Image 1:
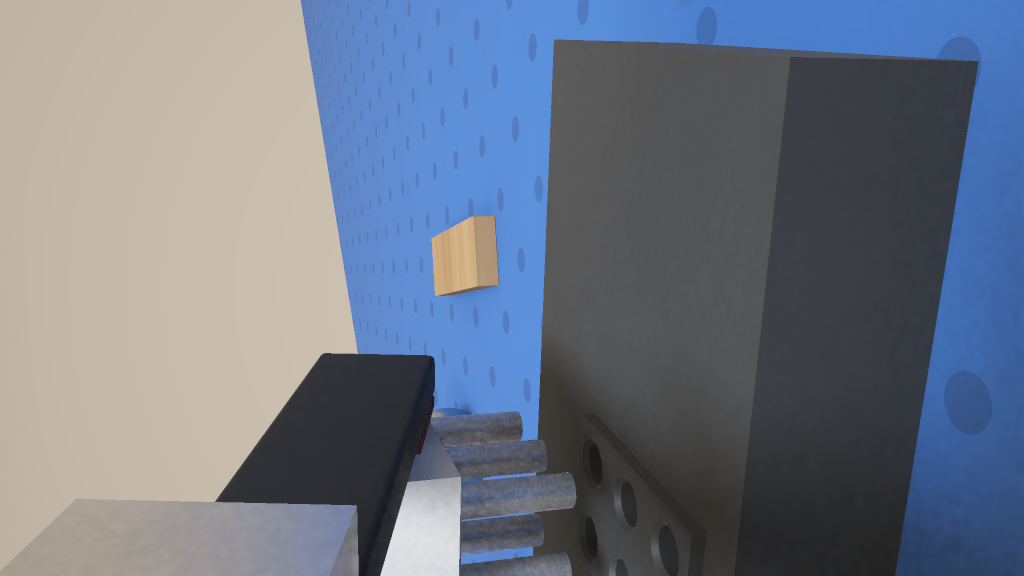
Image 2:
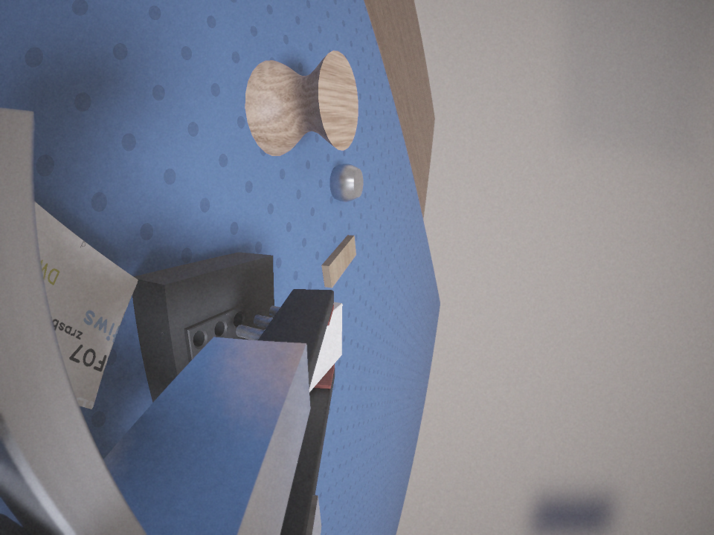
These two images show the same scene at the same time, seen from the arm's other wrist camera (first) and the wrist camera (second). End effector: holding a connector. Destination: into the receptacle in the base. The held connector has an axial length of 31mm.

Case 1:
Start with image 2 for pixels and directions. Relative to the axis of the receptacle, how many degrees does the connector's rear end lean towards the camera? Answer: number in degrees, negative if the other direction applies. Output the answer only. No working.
-1
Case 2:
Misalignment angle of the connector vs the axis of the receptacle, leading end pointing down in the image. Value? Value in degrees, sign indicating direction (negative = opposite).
-1
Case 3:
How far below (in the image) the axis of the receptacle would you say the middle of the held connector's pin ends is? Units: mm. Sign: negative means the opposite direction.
-7.7
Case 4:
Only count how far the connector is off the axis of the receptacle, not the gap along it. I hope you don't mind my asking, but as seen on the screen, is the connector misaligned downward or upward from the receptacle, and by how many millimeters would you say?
Upward, 7.7 mm
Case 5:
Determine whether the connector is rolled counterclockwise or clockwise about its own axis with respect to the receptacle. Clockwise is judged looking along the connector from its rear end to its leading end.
Counterclockwise
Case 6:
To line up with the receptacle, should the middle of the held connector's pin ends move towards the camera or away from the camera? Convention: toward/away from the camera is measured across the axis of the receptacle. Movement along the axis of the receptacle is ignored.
Towards
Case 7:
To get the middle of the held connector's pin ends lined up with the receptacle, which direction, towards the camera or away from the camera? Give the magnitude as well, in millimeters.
Towards, 14.2 mm
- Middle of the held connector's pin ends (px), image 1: (540, 492)
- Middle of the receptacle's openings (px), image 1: (622, 543)
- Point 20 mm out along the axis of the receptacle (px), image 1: (479, 563)
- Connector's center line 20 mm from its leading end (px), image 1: (408, 506)
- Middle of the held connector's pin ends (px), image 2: (257, 332)
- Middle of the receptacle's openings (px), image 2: (222, 343)
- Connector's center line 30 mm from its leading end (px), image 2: (321, 347)
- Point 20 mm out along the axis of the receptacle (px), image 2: (262, 353)
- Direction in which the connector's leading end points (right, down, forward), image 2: [-0.95, -0.11, 0.30]
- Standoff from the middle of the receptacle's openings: 6.3 mm
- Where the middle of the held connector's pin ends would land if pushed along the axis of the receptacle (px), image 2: (246, 330)
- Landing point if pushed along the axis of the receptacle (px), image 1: (580, 488)
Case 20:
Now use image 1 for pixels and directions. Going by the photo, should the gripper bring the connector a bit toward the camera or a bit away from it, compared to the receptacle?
A bit toward the camera, 13.8 mm.
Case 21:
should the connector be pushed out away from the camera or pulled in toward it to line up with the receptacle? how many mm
pulled in toward the camera, 13.8 mm
